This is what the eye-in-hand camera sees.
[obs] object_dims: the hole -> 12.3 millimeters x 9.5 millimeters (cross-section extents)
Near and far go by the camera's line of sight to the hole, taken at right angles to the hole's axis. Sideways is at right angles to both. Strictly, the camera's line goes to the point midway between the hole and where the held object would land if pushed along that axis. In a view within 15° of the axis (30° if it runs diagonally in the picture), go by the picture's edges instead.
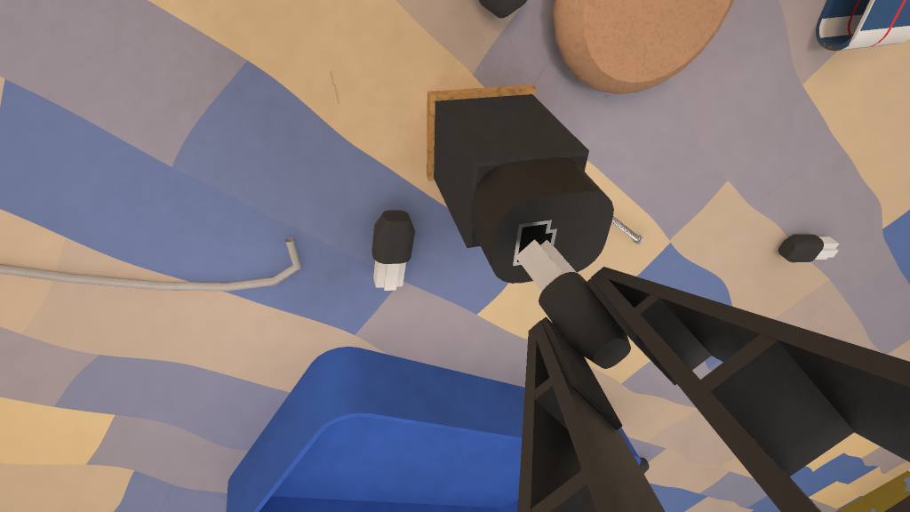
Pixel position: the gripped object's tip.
(535, 257)
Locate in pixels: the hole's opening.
(531, 243)
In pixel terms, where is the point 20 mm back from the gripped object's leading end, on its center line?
(575, 308)
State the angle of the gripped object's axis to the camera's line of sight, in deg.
50
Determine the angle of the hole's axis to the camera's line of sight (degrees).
45
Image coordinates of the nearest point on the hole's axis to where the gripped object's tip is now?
(540, 257)
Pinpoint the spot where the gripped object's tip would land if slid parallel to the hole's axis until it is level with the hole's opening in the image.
(526, 243)
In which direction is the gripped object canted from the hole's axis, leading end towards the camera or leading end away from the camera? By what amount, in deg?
3° towards
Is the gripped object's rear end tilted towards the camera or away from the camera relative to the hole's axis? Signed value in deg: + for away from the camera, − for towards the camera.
3
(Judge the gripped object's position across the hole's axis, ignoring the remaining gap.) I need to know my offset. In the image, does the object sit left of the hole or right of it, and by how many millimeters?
Left of it, 1.2 mm
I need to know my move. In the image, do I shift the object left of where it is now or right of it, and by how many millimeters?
Right of it, 1.2 mm
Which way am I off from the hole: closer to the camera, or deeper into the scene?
Closer to the camera.
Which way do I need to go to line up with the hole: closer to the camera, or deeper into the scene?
Deeper into the scene.
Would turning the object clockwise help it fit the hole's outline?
Yes.
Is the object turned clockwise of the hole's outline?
No.
